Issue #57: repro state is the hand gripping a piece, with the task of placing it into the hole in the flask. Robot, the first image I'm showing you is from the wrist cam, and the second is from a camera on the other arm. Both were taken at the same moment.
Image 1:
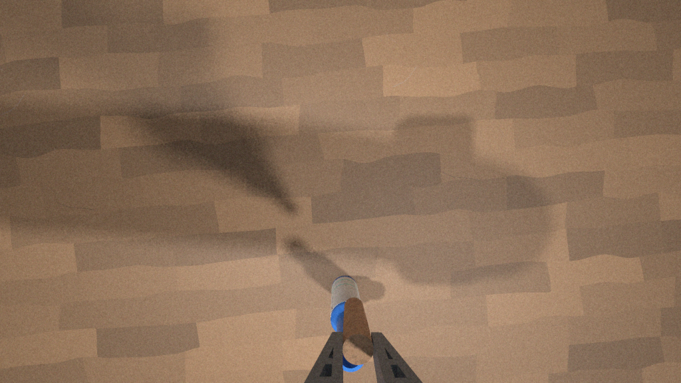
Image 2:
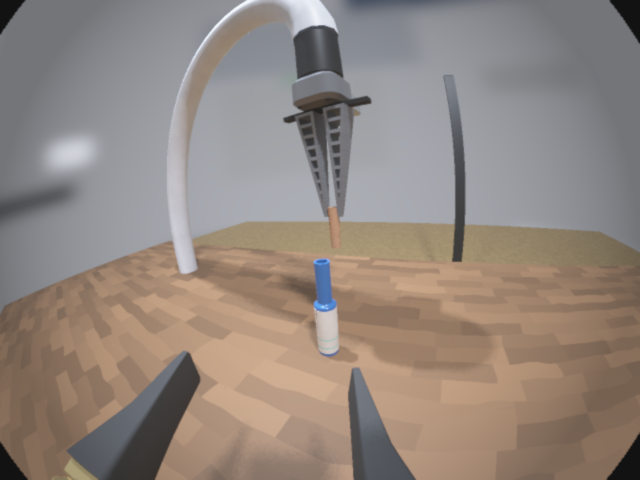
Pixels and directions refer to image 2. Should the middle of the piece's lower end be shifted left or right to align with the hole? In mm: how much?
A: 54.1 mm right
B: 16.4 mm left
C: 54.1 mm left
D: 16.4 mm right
B

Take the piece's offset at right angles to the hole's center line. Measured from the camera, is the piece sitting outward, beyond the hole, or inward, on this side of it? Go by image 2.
Outward

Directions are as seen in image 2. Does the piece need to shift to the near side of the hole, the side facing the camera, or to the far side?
near

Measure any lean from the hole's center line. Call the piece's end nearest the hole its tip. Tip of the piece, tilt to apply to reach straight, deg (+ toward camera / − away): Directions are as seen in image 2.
-2°

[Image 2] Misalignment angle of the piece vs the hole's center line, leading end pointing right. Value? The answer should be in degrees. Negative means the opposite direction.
0
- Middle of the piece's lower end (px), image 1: (353, 306)
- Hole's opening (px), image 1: (350, 358)
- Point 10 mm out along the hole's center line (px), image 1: (351, 369)
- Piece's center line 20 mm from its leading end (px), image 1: (355, 322)
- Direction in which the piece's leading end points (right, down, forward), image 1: [0.00, -0.01, 1.00]
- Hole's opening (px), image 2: (321, 261)
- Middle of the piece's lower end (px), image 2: (336, 247)
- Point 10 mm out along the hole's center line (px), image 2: (320, 251)
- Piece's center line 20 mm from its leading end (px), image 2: (334, 229)
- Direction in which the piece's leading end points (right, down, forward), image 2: [0.09, 0.97, 0.21]
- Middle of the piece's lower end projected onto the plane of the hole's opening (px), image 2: (336, 252)
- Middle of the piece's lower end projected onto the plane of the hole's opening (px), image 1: (353, 302)
